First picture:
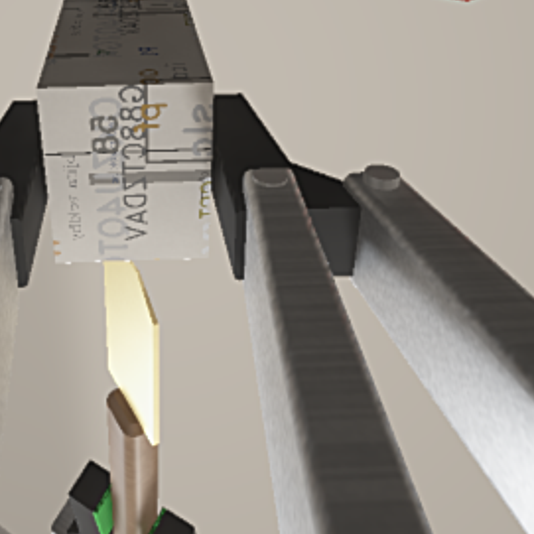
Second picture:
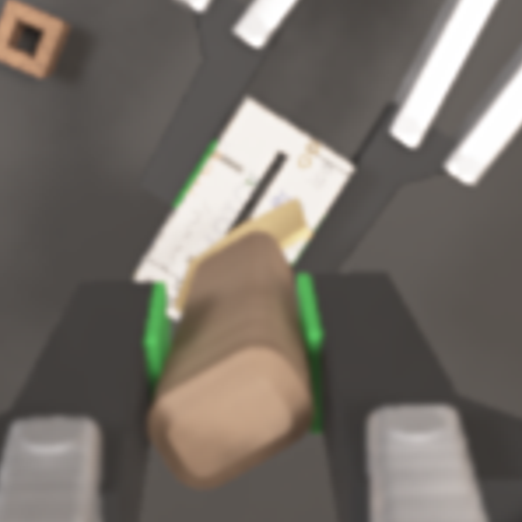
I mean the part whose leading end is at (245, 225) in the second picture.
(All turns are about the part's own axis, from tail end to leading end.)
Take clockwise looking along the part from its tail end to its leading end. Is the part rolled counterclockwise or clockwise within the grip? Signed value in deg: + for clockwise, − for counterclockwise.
-29
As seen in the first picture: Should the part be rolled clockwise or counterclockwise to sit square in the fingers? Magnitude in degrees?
29° counterclockwise
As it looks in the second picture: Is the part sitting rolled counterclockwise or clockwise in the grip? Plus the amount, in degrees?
29° counterclockwise
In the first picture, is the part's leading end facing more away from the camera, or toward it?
toward
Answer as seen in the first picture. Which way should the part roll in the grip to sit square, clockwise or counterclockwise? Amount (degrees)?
29° counterclockwise
